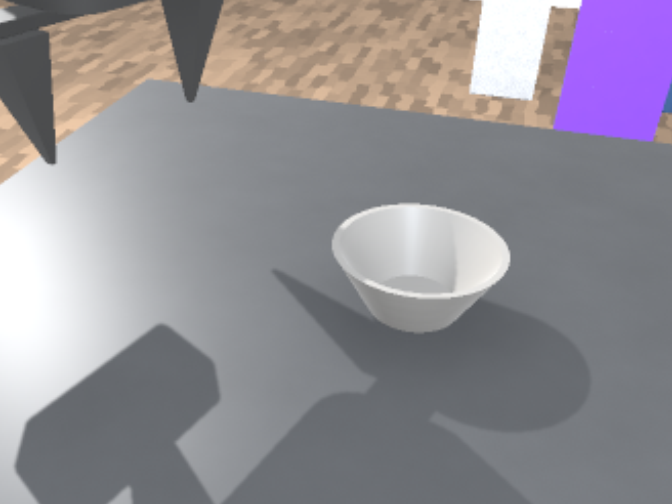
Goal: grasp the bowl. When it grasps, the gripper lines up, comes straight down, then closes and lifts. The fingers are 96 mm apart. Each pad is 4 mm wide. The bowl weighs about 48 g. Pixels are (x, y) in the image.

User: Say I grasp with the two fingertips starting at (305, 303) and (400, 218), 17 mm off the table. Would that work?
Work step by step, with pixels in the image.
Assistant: Way in: clear.
The fingers overlap it by 17 mm from their tips.
They meet a corner or a slope.
That's too steep for friction to hold.
Answer: No.
